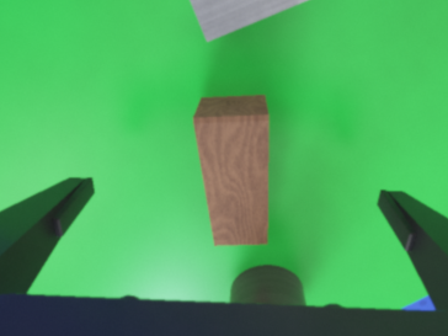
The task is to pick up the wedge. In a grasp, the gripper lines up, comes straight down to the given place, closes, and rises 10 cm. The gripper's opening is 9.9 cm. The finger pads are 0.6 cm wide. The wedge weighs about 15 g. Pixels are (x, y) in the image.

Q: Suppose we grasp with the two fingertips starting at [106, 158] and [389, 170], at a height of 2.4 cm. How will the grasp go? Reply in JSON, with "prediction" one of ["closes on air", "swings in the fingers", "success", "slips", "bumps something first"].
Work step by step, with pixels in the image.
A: Way in: clear.
Between the pads: nothing. They close 0.3 cm short of it.
Answer: {"prediction": "closes on air"}
